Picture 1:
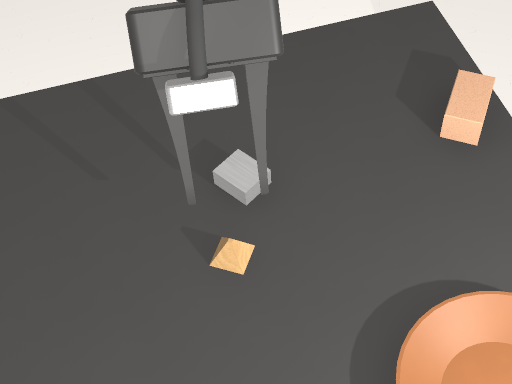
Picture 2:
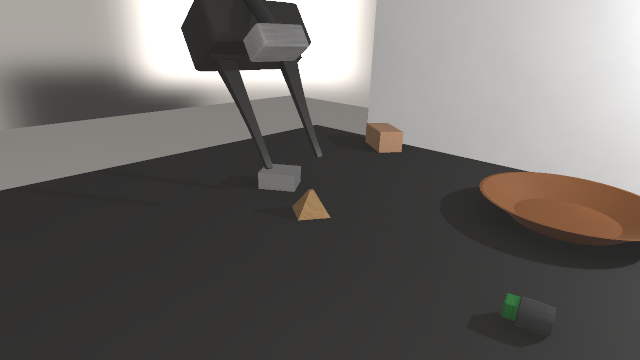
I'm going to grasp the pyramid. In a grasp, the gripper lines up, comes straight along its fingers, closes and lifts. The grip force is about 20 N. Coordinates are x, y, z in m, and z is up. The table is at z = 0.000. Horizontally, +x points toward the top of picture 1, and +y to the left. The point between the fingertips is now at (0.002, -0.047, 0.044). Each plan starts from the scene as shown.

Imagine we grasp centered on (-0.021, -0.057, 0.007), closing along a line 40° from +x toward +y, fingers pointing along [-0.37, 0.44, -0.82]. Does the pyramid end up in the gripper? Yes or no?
No

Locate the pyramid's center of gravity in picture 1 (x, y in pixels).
(231, 251)

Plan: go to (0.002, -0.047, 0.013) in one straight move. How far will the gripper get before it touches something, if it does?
All the way
